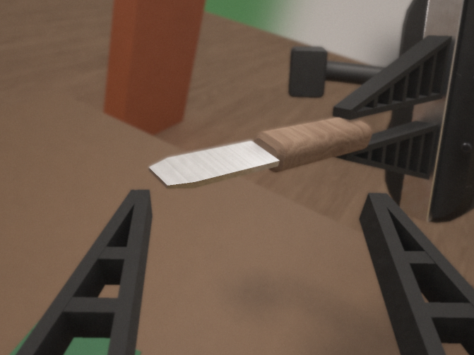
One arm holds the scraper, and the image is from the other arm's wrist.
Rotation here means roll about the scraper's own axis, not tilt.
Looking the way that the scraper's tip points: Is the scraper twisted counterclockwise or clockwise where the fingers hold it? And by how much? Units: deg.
Counterclockwise, 16°
